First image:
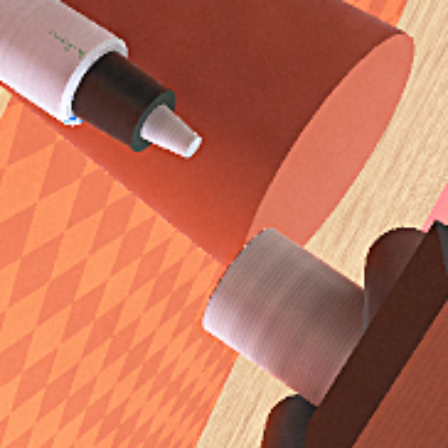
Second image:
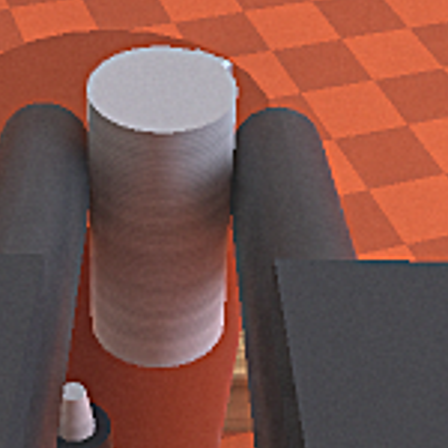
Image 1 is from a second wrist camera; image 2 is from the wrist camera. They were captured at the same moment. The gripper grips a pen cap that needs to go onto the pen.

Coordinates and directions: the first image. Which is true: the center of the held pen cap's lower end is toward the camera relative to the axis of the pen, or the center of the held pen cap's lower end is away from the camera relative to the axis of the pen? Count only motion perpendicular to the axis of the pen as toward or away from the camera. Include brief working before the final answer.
The first image: leading end at [238, 277], pen at [193, 147]
The second image: leading end at [157, 322], pen at [73, 391]
Let g be the gap along the axis, d the offset away from the first image's camera, and s the offset downward in the first image
s ≈ 10.3 mm
In the first image it looks 13.5 mm out along the axis: 0.94 g + 0.33 d - 0.01 s = 13.5
In the second image it looks 7.6 mm out along the axis: 0.68 g + 0.68 d - 0.27 s = 7.6
Solving: g = 14.0 mm, d = 1.2 mm
Final answer: away
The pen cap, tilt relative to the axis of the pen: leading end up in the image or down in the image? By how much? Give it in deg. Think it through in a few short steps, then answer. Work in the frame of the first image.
Leading end at [238, 277]
10 mm back along its center line: [304, 322]
If it were straight, that would be at [304, 322]
The difference has a component of 0.0 px down in the image
At about 8.23 px/mm, that's 0.0 / 8.23 = 0.0 mm
Its tail end leans asin(0.0 / 10) = 0° that way
Final answer: 0°
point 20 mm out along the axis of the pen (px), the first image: [323, 233]
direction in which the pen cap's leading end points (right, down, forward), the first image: [-0.82, -0.56, 0.12]
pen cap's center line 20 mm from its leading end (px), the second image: [160, 185]
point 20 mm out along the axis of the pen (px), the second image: [68, 270]
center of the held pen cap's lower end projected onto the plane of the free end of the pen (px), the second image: [156, 404]
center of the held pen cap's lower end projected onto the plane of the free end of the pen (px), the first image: [149, 216]
